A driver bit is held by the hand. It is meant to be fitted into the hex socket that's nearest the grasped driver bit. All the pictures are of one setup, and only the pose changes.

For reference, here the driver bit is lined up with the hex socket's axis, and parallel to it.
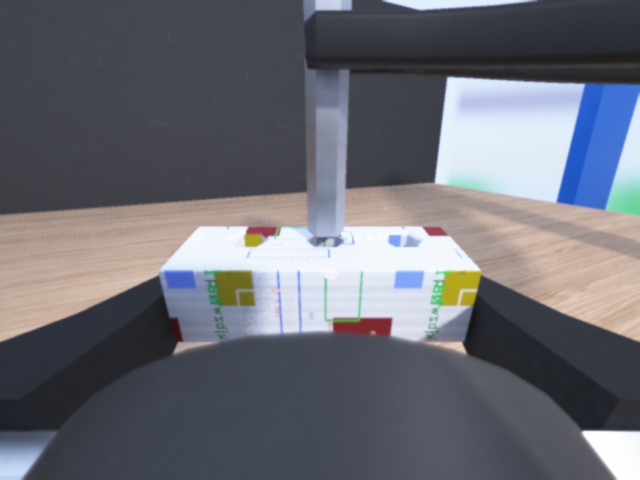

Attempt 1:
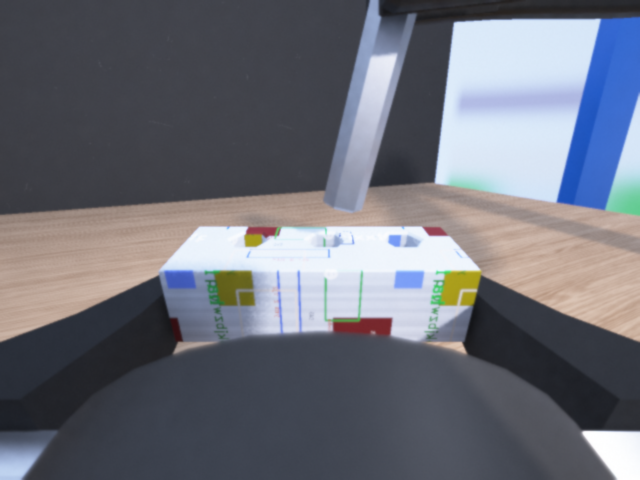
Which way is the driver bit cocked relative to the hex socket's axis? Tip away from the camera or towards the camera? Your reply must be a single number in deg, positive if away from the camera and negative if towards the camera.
-6

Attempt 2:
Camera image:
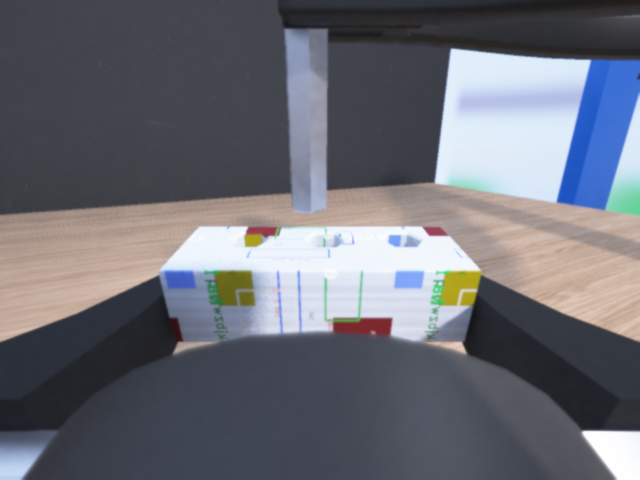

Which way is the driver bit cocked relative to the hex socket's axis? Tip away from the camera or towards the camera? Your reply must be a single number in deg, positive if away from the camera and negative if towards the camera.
0

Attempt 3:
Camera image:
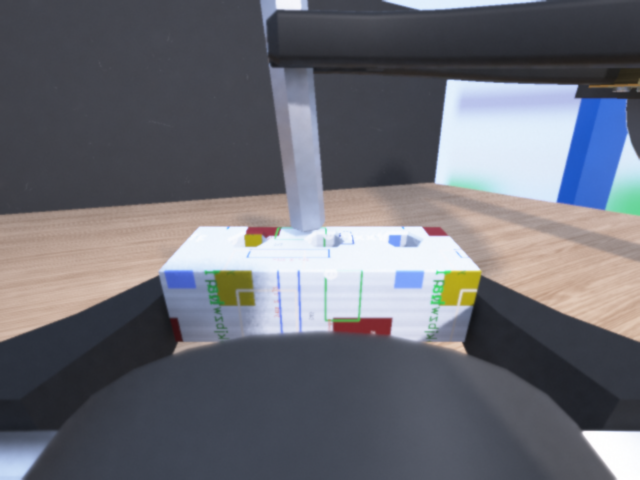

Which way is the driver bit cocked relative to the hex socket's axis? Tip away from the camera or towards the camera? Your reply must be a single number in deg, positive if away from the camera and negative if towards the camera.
2

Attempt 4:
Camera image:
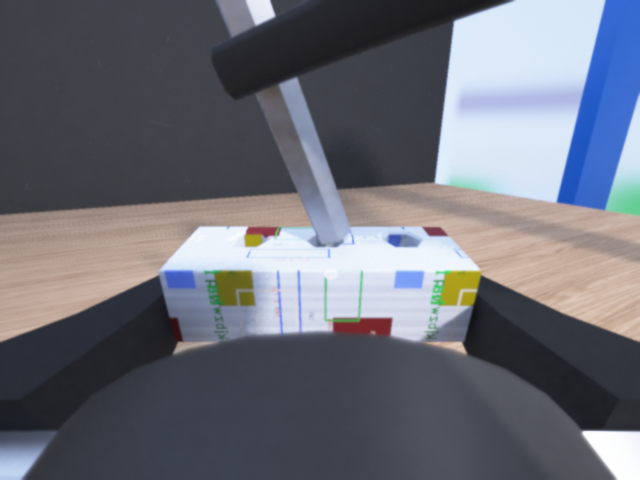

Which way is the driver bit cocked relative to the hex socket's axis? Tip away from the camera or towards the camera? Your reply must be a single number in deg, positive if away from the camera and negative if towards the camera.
9

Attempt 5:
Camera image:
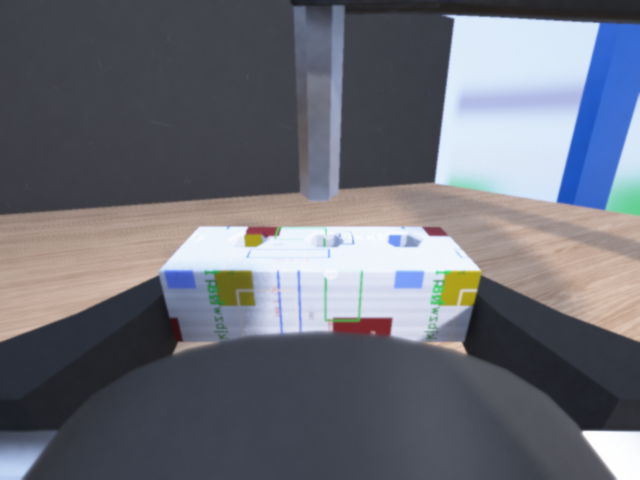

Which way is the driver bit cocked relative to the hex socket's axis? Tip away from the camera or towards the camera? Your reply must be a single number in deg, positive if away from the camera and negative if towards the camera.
7
